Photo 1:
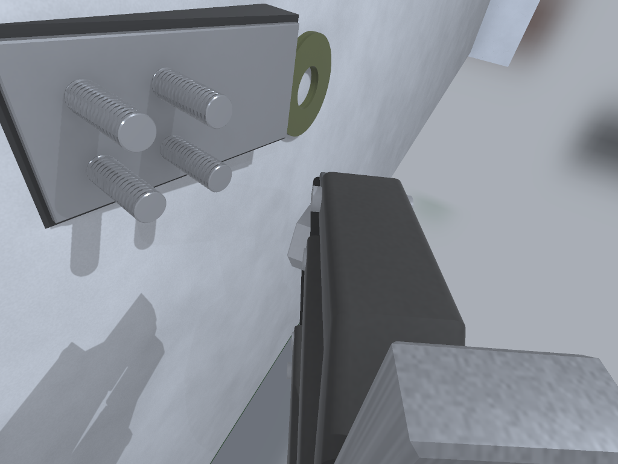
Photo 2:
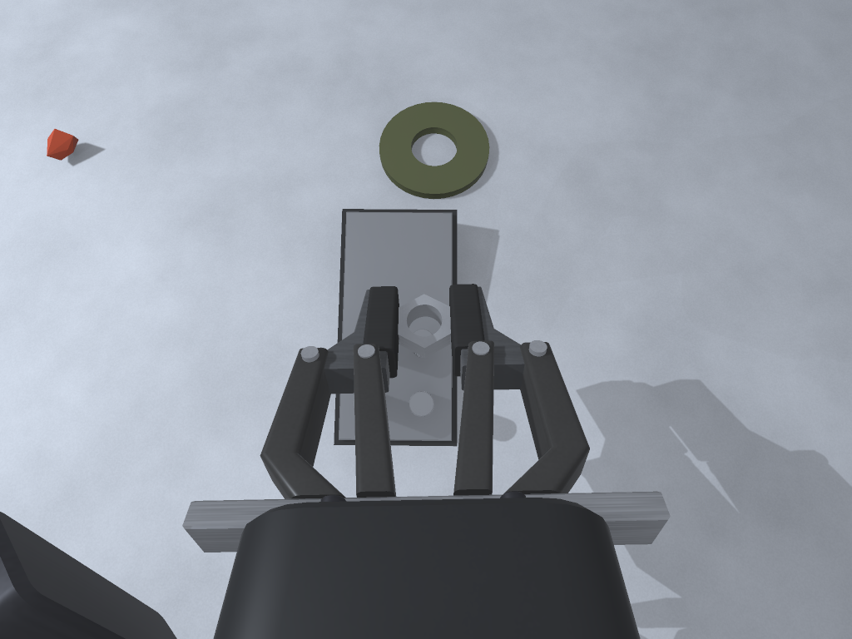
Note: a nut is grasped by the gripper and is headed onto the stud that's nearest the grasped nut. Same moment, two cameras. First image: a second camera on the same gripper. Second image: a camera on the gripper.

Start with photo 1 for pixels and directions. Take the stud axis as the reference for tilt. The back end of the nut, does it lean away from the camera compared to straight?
Yes
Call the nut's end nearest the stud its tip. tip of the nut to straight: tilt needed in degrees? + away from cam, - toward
+11.5°
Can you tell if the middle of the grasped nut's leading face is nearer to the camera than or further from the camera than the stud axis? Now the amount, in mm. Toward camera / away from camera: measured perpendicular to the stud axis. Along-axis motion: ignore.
Further, 0.6 mm
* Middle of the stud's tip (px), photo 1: [221, 179]
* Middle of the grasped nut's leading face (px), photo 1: [300, 235]
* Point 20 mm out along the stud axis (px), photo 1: [265, 208]
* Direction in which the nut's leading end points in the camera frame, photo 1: [-0.92, -0.32, 0.21]
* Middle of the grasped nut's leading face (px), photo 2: [425, 331]
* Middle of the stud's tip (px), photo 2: [422, 340]
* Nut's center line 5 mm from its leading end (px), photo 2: [424, 325]
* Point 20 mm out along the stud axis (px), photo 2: [421, 335]
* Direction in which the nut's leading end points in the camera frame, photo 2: [0.03, 0.44, 0.90]
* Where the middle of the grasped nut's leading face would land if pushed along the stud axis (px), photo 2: [425, 342]
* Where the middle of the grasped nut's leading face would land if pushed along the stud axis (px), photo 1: [219, 183]
